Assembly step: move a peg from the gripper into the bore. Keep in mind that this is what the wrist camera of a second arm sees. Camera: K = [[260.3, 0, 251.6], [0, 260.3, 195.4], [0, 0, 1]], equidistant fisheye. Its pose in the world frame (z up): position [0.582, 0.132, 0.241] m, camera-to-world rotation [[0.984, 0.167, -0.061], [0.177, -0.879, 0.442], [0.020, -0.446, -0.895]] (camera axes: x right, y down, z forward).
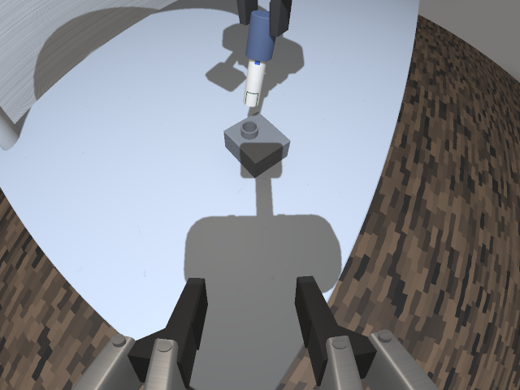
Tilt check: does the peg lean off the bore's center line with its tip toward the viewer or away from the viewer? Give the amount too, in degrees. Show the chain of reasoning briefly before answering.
If it were straight, the peg would be seen about 47° from end-on
It's seen about 55° from end-on
Its top leans 55 - 47 = 8° away from the viewer, so its tip points toward the viewer
Answer: toward, 8 degrees

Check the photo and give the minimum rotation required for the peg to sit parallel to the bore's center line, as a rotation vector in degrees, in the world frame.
[9, -5, 0]

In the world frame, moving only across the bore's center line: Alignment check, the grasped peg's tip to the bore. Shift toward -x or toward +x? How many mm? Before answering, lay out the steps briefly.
Move to the right ≈ -0.9 mm, along [0.99, 0.17, 0.00]
Move away from the viewer ≈ -0.3 mm, along [-0.17, 0.99, 0.00]
x: -0.9 × 0.99 + -0.3 × -0.17 = -0.8 mm
Answer: -x, 0.8 mm

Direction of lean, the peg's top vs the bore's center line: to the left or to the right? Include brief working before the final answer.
Tip at (251, 102)
50 mm back along its center line: (258, 54)
If it were straight, that would be at (252, 57)
The difference has a component of 6.8 px to the right
At about 1.25 px/mm, that's 6.8 / 1.25 = 5.4 mm
Its top leans asin(5.4 / 50) = 6° that way, so its tip points to the left
Answer: right

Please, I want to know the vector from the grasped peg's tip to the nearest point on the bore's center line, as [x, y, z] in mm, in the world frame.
[-0.9, -0.4, 0.0]

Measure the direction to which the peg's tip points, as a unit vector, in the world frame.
[-0.08, -0.15, -0.98]

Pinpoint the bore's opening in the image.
(249, 126)

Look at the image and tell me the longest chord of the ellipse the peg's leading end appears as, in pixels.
16 px

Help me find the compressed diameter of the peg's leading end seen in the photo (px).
9 px

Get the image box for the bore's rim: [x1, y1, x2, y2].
[242, 121, 256, 132]

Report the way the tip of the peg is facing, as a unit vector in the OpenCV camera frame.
[-0.13, 0.56, 0.82]

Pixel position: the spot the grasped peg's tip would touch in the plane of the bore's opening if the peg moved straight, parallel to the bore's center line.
(250, 126)
